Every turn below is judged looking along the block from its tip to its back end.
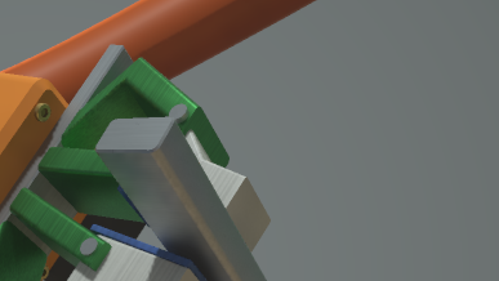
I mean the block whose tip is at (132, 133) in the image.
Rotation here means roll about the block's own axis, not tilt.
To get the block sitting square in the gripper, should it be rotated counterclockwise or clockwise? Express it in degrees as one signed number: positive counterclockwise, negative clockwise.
-9
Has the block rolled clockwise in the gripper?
no
